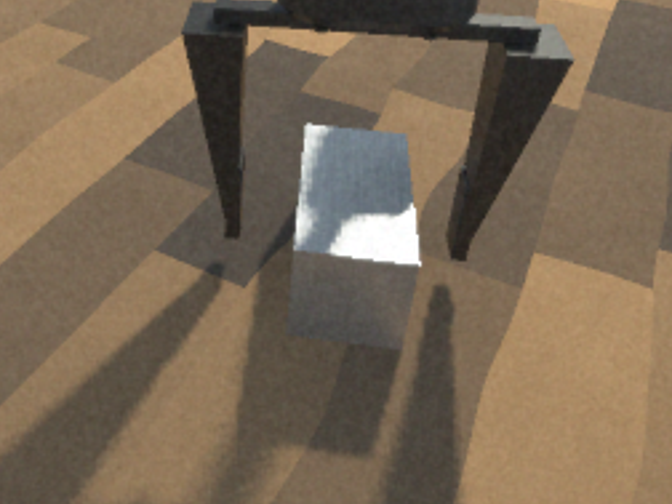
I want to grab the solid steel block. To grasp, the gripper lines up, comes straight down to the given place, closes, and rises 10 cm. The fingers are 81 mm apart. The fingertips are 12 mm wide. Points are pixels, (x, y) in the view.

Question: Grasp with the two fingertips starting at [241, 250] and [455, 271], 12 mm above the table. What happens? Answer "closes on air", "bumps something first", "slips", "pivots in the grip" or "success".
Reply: success
